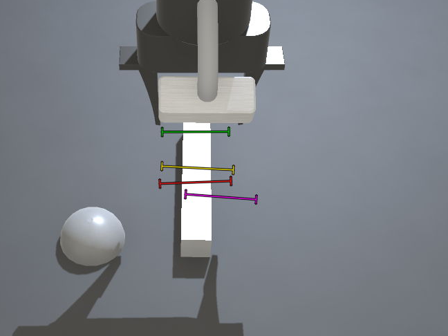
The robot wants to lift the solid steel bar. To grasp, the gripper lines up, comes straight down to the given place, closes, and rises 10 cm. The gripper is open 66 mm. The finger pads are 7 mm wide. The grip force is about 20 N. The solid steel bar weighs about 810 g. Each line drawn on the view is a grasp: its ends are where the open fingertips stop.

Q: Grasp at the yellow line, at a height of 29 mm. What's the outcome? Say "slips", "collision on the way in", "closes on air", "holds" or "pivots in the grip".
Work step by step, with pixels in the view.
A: Open fingertips: [161, 166] and [233, 169]
Way in: clear.
Between the pads: nothing. They close 3 mm short of it.
Answer: closes on air
